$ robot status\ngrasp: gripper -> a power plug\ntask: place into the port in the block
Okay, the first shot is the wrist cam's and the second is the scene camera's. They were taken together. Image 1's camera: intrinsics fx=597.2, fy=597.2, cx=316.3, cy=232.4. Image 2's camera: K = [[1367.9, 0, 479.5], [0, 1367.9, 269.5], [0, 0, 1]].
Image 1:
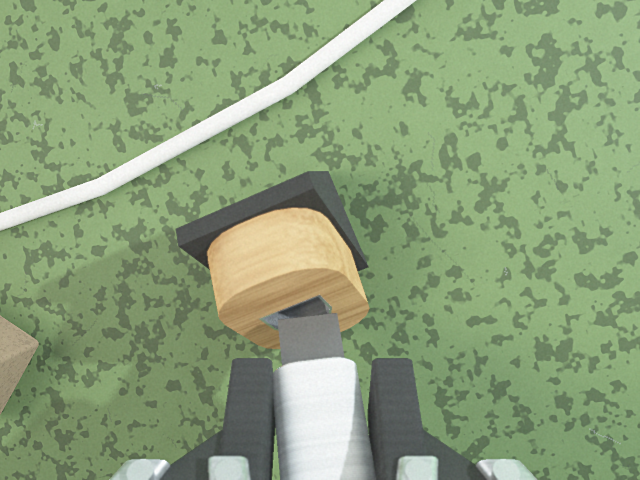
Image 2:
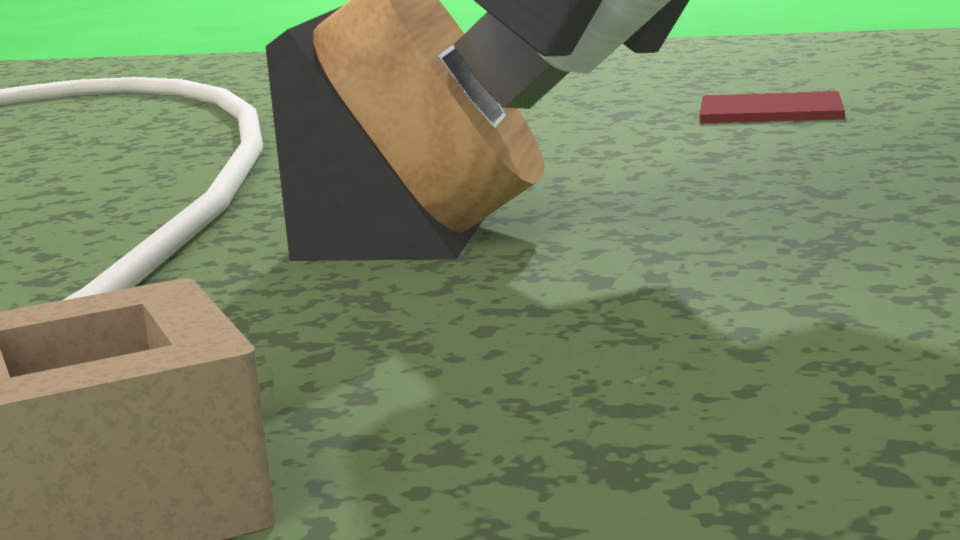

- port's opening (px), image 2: [474, 85]
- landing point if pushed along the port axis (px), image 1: [304, 316]
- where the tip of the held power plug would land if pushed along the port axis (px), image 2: [478, 89]
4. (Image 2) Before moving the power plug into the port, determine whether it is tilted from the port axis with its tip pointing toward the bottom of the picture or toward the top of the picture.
down
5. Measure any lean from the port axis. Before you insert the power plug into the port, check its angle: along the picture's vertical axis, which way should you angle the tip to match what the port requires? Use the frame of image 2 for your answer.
Up
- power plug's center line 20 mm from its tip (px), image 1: [318, 412]
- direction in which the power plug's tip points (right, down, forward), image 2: [-0.69, 0.59, 0.42]
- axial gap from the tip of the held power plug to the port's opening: 3.2 mm
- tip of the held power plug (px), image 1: [308, 329]
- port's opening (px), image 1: [300, 316]
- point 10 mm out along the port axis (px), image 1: [311, 356]
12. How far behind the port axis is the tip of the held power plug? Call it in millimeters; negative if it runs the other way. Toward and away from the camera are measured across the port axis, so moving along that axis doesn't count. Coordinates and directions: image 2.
0.7
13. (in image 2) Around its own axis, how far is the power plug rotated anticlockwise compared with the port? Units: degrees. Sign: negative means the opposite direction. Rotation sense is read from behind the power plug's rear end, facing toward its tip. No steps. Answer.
-20.2
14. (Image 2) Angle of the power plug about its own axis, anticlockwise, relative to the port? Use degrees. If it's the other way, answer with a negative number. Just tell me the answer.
-20.2
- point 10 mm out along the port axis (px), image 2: [522, 50]
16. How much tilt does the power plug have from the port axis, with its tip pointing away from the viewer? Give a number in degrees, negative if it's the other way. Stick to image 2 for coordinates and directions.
5.4
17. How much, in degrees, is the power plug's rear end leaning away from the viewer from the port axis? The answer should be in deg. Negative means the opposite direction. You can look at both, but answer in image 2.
-5.4
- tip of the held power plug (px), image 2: [493, 78]
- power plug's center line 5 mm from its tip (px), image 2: [514, 58]
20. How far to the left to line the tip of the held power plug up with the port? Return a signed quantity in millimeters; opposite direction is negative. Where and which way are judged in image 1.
0.9
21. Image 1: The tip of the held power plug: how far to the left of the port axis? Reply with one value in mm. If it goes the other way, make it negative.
-0.9
